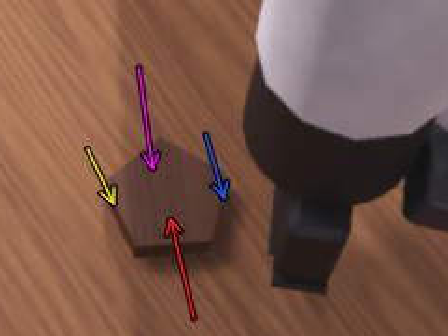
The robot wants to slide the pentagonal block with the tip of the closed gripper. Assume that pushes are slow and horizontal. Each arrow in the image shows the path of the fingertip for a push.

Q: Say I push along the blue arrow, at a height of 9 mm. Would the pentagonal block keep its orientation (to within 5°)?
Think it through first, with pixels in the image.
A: The push goes from (205, 133) to (223, 197).
In the image, it goes mostly down.
The center of mass is at (166, 201).
The push's line passes right of the center of mass.
Pushing down, right of the center of mass, turns it clockwise.
Answer: No
